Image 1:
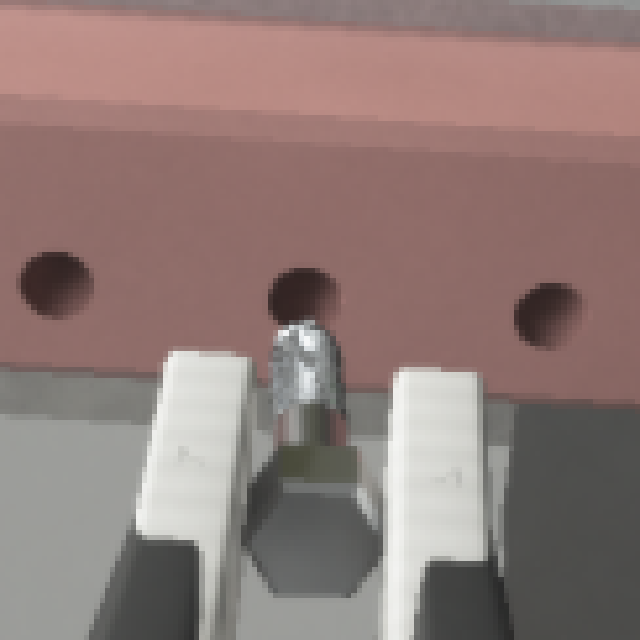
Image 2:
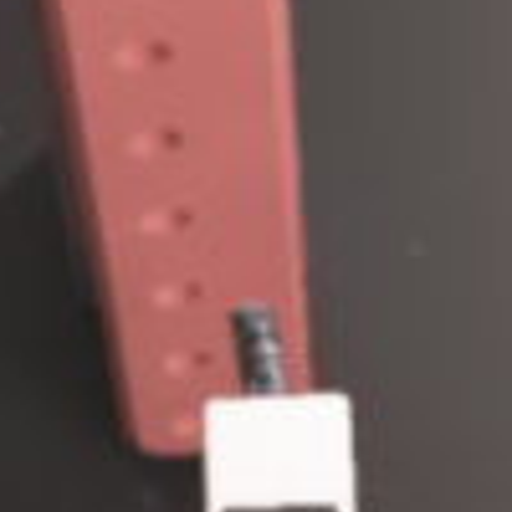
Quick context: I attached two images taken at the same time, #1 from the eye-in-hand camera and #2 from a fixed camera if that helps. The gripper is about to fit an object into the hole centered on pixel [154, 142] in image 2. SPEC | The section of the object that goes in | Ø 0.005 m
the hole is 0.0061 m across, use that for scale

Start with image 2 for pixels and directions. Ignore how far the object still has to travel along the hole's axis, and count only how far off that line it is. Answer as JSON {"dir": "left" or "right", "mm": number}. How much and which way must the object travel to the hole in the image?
{"dir": "left", "mm": 7.1}
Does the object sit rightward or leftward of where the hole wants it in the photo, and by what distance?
Rightward, 7.1 mm
